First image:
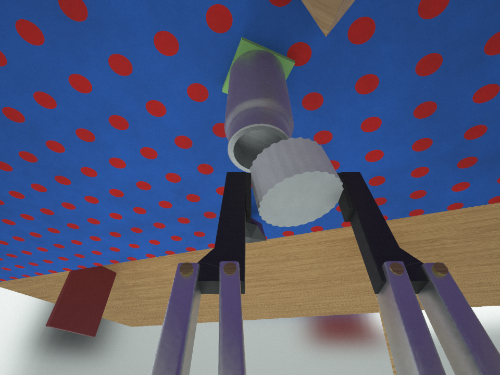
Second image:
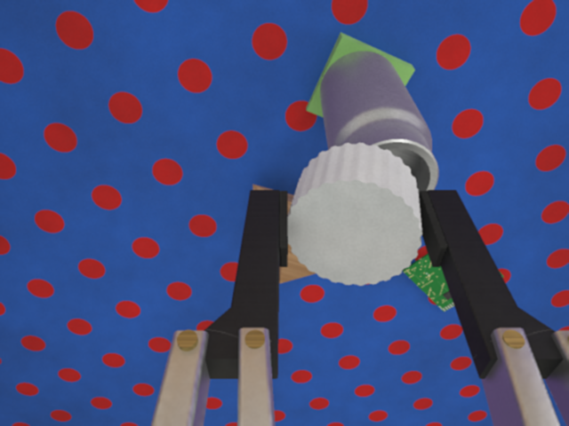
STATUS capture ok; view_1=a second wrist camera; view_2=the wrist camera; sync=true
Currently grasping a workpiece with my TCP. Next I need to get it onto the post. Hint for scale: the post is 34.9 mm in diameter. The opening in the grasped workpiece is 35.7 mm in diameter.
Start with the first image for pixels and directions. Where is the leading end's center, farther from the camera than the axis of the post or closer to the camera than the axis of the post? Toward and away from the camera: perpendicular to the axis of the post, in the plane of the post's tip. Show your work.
The first image: leading end at [287, 168], post at [259, 151]
The second image: leading end at [356, 196], post at [390, 182]
Let g be the gap along the axis, d the offset away from the first image's camera, and s the offset to the right in the first image
s ≈ 13.8 mm
In the first image it looks 9.3 mm out along the axis: 0.64 g + 0.76 d - 0.05 s = 9.3
In the second image it looks 0.7 mm out along the axis: 0.59 g - 0.77 d - 0.23 s = 0.7
Solving: g = 11.3 mm, d = 3.6 mm
Final answer: Farther
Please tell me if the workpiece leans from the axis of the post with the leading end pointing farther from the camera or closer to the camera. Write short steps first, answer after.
Leading end at [287, 168]
20 mm back along its center line: [299, 198]
If it were straight, that would be at [291, 198]
The difference has a component of 1.4 px farther from the camera
At about 1.37 px/mm, that's 1.4 / 1.37 = 1.0 mm
Its rear end leans asin(1.0 / 20) = 3° that way, so its leading end points closer to the camera
Final answer: Closer
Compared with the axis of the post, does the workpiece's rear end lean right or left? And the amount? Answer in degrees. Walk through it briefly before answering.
Leading end at [287, 168]
20 mm back along its center line: [299, 198]
If it were straight, that would be at [291, 198]
The difference has a component of 8.1 px right
At about 2.15 px/mm, that's 8.1 / 2.15 = 3.8 mm
Its rear end leans asin(3.8 / 20) = 11° that way, so its leading end points left
Final answer: 11° right
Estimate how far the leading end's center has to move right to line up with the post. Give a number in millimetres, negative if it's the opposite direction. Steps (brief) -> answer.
Leading end at [287, 168], post at [259, 151]
Gap along the axis ≈ 11.3 mm
Pushed straight on, it lands at [285, 154]
Its miss has a component of 25.5 px right
Scale that way ≈ 1.85 px/mm
Offset = 25.5 / 1.85 = 13.8 mm
Final answer: -13.8
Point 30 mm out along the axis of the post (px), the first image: [261, 193]
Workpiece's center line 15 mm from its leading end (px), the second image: [353, 222]
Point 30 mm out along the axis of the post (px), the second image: [408, 236]
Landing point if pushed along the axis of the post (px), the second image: [352, 178]
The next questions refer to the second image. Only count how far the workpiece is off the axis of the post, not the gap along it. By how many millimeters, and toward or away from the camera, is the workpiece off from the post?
6.6 mm toward the camera.
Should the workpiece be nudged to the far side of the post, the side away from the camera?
Yes
